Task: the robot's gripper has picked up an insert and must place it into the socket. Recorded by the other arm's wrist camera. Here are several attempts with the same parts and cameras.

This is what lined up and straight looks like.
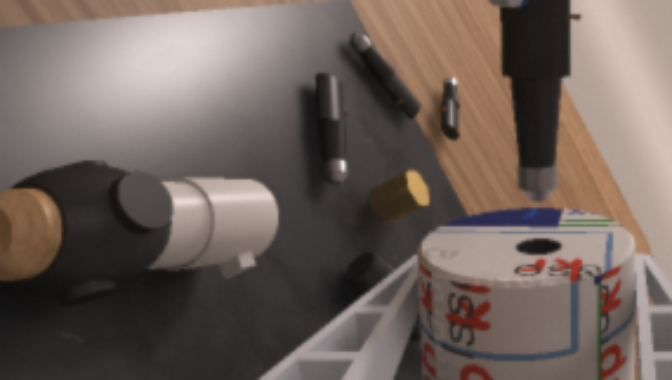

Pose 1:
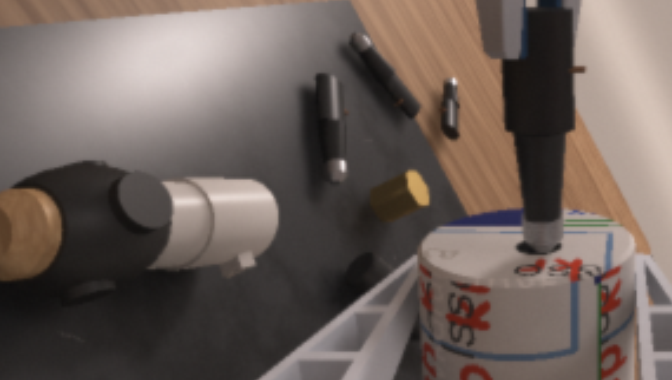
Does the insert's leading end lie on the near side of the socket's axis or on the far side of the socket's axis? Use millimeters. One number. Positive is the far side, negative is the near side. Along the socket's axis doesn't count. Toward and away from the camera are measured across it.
-4
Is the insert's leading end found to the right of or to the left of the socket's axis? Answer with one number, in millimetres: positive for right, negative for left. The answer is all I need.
1
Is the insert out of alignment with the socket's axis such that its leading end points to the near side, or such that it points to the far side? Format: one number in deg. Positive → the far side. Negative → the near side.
6
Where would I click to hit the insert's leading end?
(543, 249)
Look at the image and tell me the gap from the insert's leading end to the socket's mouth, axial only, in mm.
1 mm

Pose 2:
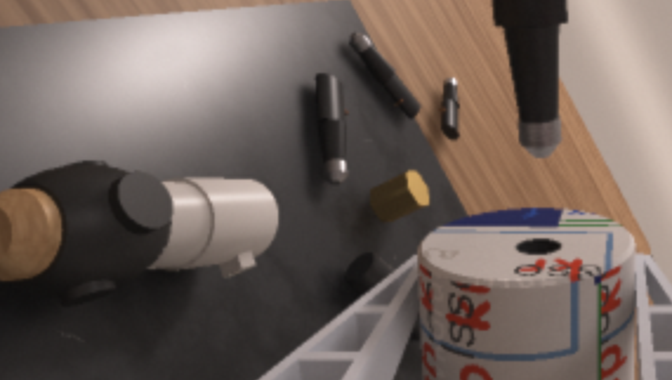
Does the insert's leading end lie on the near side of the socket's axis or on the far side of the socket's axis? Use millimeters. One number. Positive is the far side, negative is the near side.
-7
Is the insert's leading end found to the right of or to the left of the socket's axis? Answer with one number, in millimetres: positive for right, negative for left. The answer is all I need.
1
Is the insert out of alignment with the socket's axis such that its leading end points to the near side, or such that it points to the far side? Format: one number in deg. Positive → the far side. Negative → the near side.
6
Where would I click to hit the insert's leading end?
(541, 155)
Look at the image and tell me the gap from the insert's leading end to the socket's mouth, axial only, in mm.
23 mm

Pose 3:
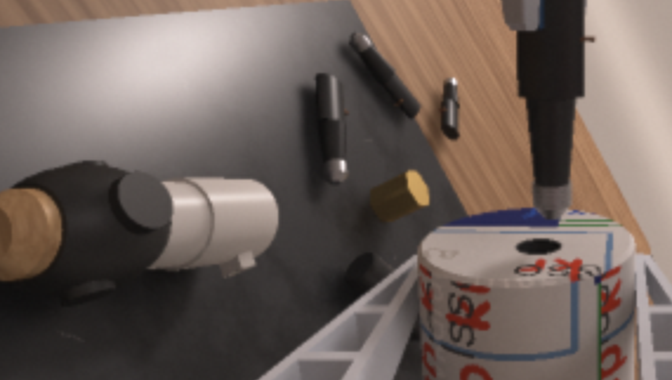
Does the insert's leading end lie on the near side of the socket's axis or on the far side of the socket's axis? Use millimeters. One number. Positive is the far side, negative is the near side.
2
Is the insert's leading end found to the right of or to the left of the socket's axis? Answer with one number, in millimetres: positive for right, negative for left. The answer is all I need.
3
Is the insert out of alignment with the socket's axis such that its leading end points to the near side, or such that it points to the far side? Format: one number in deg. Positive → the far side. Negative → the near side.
0
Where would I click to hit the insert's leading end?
(552, 217)
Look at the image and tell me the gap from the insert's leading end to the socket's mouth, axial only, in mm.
6 mm

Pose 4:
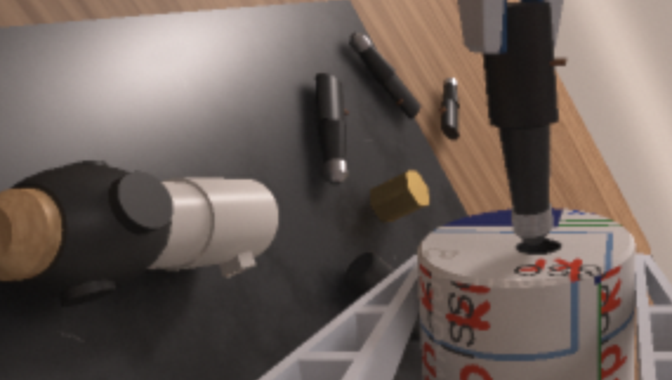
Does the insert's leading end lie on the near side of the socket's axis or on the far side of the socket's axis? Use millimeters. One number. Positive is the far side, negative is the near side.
-1
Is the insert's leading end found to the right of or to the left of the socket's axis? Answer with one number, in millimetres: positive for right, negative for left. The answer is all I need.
-1
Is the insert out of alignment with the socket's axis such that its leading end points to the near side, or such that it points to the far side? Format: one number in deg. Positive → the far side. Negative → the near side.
5
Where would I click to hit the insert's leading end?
(534, 241)
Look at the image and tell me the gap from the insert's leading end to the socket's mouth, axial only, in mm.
2 mm

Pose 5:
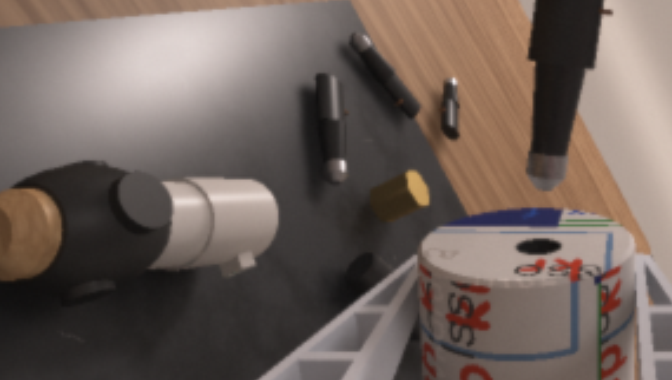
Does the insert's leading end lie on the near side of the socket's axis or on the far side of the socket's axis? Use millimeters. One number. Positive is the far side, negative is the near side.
-1
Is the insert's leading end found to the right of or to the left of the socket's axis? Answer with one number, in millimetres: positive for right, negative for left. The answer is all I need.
1
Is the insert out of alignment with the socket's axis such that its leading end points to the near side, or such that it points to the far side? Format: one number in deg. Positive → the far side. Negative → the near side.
-4
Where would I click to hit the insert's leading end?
(543, 189)
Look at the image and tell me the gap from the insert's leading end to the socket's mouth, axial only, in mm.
14 mm

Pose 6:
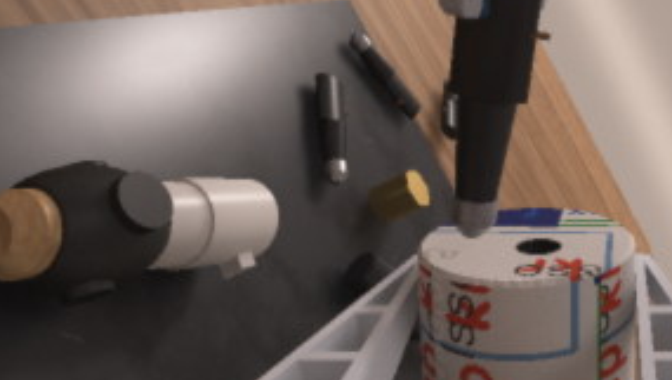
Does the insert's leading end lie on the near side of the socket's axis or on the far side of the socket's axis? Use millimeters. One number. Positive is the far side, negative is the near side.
-19
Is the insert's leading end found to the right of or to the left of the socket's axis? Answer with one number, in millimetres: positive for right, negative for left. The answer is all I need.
-14
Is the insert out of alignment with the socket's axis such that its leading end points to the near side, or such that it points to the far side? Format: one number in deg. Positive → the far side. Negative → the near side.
6
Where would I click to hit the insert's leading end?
(471, 234)
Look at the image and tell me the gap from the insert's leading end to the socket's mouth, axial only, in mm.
10 mm

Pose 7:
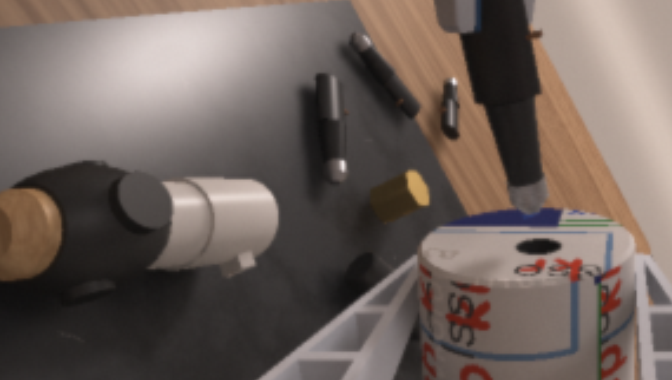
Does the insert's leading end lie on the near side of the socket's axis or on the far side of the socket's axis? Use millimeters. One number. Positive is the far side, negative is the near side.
4
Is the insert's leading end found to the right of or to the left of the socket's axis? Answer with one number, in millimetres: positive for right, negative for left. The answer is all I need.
-1
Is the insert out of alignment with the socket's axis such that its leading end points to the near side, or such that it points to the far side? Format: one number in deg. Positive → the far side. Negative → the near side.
9
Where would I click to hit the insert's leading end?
(532, 210)
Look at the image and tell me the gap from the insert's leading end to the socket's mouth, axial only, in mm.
7 mm
